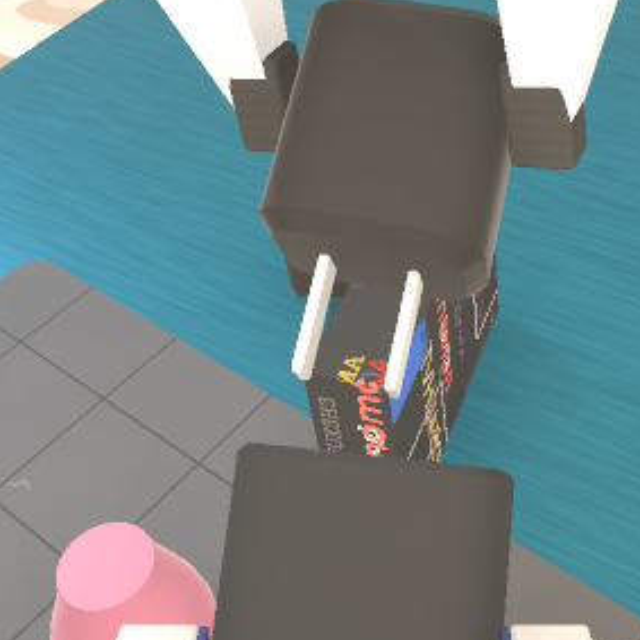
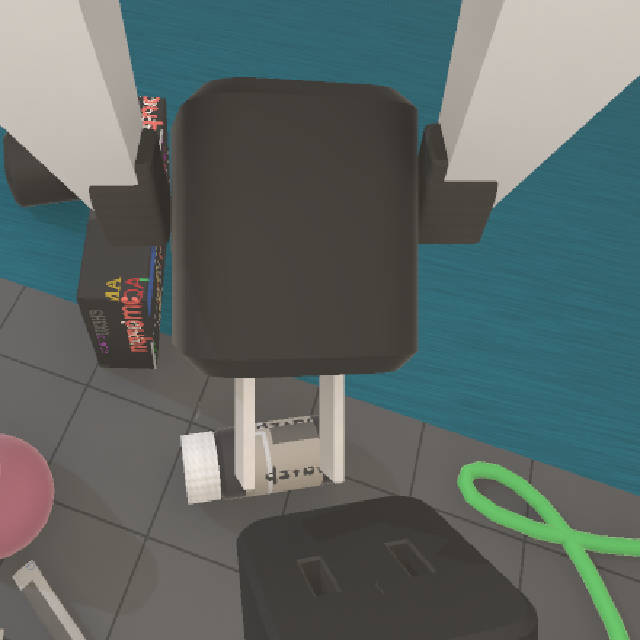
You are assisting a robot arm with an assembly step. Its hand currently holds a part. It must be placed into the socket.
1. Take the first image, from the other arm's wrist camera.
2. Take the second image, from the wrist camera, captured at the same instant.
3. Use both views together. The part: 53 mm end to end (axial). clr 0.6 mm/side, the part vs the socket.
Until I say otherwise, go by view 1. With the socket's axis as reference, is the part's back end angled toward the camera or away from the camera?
away

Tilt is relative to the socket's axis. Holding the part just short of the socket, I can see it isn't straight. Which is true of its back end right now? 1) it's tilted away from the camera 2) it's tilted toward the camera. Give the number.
1

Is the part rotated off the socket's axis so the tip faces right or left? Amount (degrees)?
6° left

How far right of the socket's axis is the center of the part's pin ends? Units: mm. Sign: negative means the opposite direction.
-5.5

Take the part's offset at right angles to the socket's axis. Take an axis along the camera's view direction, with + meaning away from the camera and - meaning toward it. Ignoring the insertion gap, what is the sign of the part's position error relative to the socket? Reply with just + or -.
+

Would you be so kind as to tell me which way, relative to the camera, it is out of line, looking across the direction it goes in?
Away from the camera

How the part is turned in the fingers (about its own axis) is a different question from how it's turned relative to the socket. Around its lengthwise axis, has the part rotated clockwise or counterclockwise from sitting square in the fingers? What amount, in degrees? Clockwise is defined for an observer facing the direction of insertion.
16° counterclockwise
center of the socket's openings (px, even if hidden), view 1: (380, 457)
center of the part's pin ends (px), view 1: (345, 385)
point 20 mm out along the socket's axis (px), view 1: (397, 297)
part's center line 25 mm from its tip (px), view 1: (385, 212)
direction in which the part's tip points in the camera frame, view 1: [-0.21, 0.92, -0.34]
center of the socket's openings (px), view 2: (364, 565)
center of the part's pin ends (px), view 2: (288, 480)
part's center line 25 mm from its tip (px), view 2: (288, 303)
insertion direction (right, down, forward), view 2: [0.08, 0.99, 0.11]
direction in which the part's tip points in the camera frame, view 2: [0.00, 1.00, 0.01]
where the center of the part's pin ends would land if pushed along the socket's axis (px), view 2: (293, 540)
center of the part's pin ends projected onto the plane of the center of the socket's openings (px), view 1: (337, 454)

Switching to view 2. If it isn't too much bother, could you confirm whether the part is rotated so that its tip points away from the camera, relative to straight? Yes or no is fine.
No

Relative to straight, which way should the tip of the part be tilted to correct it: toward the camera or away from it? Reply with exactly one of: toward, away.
away
